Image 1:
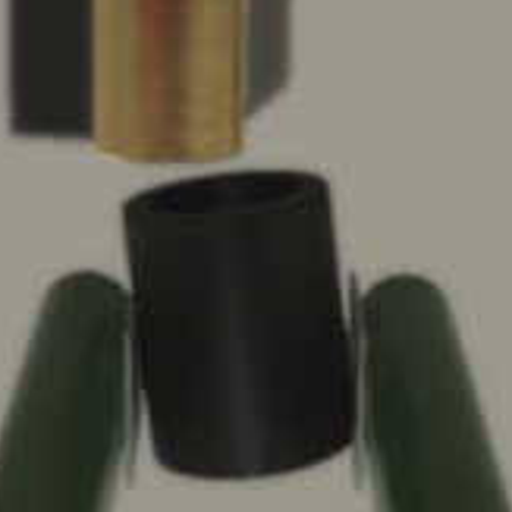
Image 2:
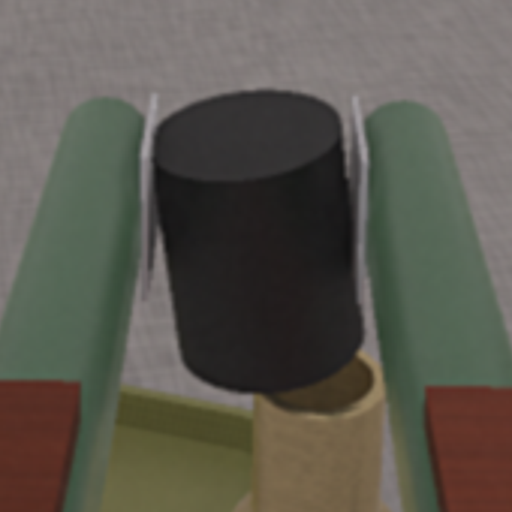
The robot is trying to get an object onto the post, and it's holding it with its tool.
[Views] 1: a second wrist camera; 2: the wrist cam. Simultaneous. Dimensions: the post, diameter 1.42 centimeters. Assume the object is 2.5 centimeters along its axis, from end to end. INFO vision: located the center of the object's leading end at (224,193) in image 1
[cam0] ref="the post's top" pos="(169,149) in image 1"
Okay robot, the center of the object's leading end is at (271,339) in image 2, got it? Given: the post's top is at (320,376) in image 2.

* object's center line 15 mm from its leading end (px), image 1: (243,344)
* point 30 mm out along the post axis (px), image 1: (166,453)
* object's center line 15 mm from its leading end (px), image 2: (255,215)
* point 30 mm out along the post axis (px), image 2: (329,122)
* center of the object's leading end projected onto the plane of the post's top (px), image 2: (271,373)
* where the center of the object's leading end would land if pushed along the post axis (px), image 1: (225,149)

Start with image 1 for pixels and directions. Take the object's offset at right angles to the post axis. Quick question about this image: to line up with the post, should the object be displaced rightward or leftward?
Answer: It should be displaced leftward.

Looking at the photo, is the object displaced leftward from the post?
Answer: No

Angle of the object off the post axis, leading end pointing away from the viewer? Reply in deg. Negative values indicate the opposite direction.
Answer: +0.3

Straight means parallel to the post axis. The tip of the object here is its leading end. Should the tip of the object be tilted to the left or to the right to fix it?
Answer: The tip should be tilted to the right.

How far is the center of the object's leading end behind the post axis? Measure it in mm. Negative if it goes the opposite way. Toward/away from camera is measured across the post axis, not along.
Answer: 0
